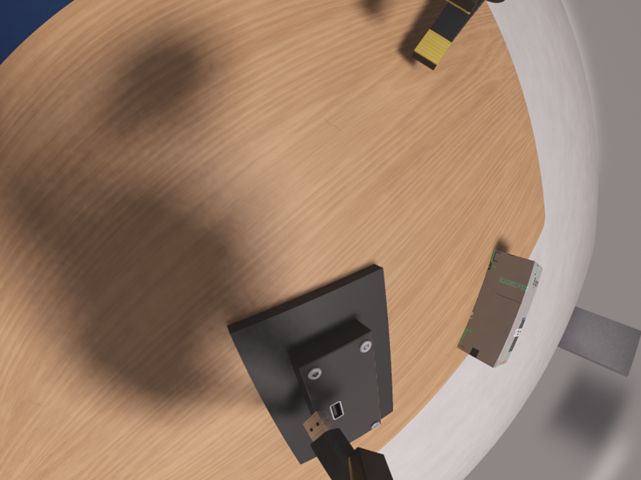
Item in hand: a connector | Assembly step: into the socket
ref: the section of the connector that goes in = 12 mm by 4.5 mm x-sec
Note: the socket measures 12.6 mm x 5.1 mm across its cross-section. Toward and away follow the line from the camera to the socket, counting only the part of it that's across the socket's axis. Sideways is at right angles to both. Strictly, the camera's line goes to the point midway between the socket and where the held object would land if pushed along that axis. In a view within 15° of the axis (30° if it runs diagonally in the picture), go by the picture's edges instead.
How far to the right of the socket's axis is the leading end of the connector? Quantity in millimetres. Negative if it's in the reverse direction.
-12
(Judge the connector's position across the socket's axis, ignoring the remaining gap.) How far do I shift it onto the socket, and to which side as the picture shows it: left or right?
12 mm to the right
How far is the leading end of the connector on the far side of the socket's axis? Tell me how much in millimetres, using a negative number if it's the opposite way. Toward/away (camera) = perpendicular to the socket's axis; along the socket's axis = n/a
-12
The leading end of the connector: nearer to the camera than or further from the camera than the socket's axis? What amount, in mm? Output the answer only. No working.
nearer, 12 mm
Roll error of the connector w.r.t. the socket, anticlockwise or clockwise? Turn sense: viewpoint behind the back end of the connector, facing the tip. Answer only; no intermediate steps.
clockwise
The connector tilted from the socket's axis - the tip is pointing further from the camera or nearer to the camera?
nearer
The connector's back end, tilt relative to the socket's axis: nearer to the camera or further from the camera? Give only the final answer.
further
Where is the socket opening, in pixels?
(337, 410)
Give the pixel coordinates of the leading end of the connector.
(312, 417)
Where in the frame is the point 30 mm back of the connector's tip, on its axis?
(344, 467)
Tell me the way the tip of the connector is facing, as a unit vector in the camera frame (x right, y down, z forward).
[-0.48, -0.46, 0.75]
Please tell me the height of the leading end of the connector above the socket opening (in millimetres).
3 mm
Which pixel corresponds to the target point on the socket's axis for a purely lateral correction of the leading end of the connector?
(340, 414)
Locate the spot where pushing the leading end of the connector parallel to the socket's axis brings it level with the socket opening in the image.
(309, 413)
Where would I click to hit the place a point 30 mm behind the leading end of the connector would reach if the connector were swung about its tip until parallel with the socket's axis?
(344, 461)
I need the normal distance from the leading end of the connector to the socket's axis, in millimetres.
17 mm
